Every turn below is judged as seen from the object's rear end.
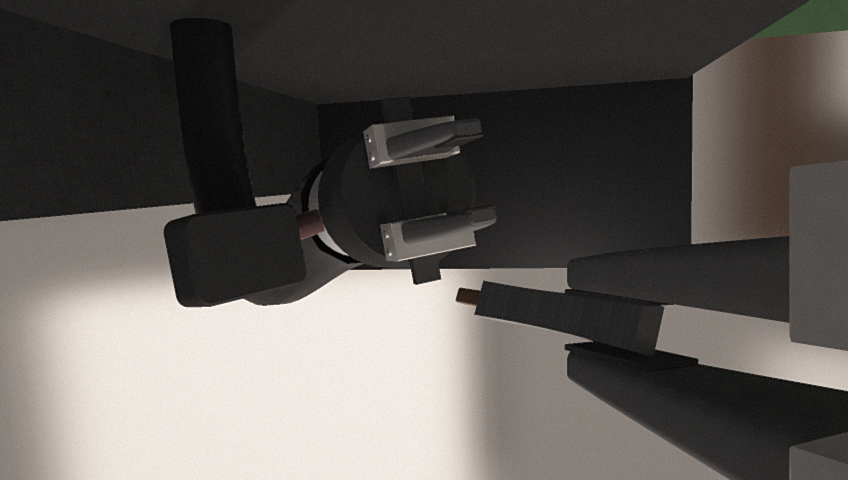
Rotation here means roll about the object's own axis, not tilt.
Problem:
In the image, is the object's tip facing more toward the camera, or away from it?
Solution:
Away
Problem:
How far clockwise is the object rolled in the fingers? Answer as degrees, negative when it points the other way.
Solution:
+18
